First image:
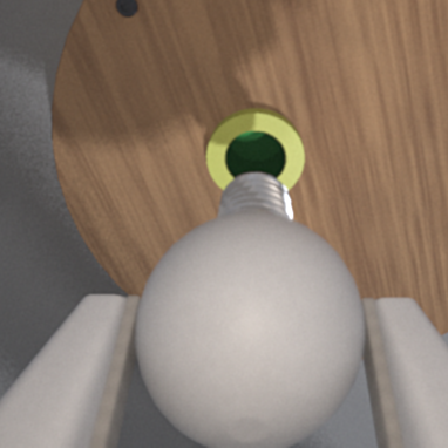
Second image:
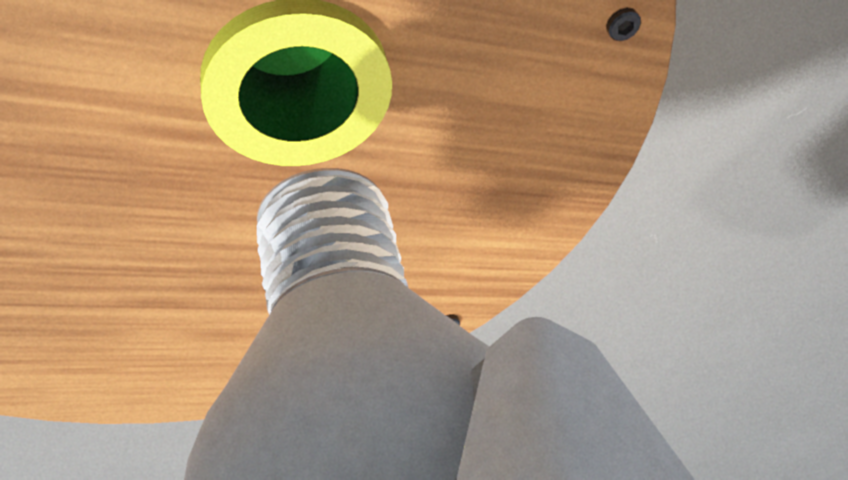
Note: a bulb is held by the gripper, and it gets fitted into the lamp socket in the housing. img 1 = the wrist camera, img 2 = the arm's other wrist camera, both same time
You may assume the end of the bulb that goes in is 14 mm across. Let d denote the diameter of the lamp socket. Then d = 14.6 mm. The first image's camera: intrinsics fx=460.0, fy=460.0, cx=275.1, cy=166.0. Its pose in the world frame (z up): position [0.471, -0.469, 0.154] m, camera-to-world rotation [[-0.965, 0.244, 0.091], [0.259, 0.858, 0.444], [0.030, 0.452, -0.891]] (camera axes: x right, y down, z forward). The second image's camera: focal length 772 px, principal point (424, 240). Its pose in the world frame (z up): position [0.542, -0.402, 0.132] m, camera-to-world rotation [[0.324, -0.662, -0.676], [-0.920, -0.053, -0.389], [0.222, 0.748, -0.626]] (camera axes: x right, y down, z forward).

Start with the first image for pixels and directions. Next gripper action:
It's lined up and straight, so guide it straight in.
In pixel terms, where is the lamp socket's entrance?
(255, 159)
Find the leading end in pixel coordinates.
(255, 202)
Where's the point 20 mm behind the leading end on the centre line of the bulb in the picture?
(253, 267)
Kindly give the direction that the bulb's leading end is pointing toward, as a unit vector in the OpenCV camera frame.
[-0.02, -0.45, 0.89]
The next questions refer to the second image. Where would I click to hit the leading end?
(321, 212)
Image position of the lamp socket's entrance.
(299, 96)
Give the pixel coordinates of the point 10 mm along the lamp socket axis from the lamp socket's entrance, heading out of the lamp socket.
(310, 152)
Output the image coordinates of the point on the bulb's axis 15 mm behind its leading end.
(344, 327)
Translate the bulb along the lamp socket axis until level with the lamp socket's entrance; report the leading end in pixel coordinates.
(299, 97)
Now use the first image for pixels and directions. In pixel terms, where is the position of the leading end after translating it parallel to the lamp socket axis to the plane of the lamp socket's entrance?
(256, 159)
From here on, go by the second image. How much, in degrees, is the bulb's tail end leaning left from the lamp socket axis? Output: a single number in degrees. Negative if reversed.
0
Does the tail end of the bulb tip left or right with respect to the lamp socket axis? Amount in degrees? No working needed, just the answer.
0 degrees
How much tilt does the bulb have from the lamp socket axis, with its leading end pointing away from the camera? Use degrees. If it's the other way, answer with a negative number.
0
